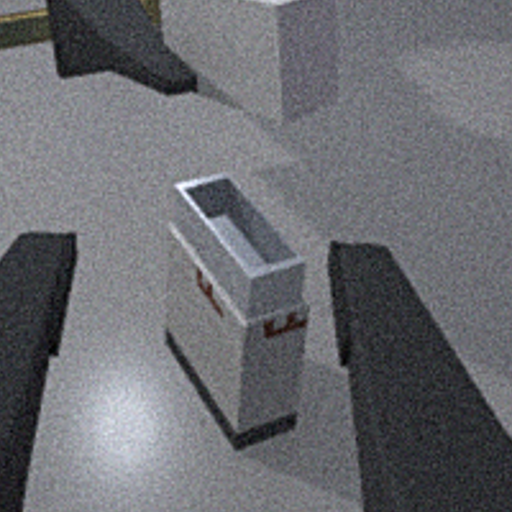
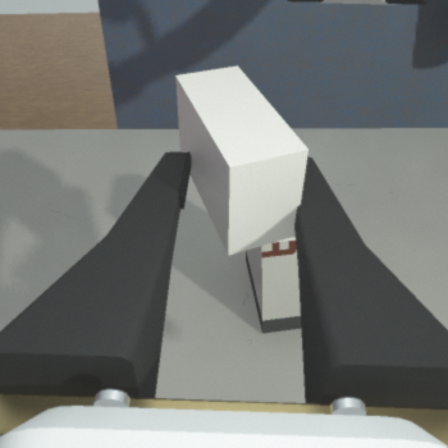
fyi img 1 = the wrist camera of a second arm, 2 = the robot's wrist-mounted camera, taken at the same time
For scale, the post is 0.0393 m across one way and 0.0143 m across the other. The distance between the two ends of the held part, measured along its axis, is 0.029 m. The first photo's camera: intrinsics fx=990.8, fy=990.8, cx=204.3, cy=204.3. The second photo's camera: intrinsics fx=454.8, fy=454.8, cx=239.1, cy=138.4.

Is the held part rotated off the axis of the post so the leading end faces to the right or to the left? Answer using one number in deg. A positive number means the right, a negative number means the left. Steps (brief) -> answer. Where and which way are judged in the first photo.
Leading end at (250, 93)
20 mm back along its center line: (245, 18)
If it were straight, that would be at (255, 22)
The difference has a component of 10.0 px to the left
At about 4.05 px/mm, that's 10.0 / 4.05 = 2.5 mm
Its rear end leans asin(2.5 / 20) = 7° that way, so its leading end points to the right
So: 7
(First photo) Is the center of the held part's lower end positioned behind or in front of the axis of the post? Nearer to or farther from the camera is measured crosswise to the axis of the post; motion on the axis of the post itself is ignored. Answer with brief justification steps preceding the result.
The first photo: leading end at (250, 93), post at (237, 221)
The second photo: leading end at (232, 191), post at (274, 177)
Let g be the gap along the axis, d the offset away from the first photo's camera, and s the offset to the right in the first photo
s ≈ 1.2 mm
In the first photo it looks 33.0 mm out along the axis: 0.8 g + 0.6 d = 33.0
In the second photo it looks -4.3 mm out along the axis: 0.87 g - 0.47 d + 0.16 s = -4.3
Solving: g = 14.3 mm, d = 36.0 mm
So: Behind
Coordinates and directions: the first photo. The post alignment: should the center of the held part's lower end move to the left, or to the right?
Left
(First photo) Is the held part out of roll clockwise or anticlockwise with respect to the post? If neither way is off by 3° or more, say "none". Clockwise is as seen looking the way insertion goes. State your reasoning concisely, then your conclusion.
Across its leading end, its midline runs from (222, 104) to (277, 83)
Matched to the post, that would run from (217, 102) to (282, 85)
So it's rolled about 14° anticlockwise
So: Anticlockwise
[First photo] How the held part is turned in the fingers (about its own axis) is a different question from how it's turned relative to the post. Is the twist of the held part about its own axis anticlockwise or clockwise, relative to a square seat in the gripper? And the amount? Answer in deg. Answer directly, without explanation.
23° anticlockwise
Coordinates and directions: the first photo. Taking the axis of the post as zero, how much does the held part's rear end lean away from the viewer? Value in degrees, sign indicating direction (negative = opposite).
9
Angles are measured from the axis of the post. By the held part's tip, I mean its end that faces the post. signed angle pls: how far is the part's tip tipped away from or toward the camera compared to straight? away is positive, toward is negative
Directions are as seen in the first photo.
-9°
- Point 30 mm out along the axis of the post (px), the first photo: (244, 112)
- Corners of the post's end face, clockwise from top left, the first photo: (175, 184), (226, 171), (306, 261), (250, 278)
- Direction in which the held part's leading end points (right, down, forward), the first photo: [0.08, 0.89, 0.45]
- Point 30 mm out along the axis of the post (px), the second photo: (274, 102)
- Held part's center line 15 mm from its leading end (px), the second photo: (233, 151)
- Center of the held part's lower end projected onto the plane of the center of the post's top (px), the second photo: (234, 231)
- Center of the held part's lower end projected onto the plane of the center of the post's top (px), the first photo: (247, 140)
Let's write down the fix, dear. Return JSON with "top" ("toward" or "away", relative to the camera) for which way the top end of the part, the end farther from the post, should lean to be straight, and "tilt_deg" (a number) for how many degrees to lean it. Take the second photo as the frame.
{"top": "away", "tilt_deg": 11}
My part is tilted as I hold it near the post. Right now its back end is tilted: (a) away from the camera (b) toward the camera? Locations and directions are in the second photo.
b
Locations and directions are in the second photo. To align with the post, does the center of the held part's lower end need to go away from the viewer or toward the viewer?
Away
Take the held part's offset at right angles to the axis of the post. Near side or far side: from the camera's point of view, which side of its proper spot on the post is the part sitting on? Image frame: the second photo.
Near side
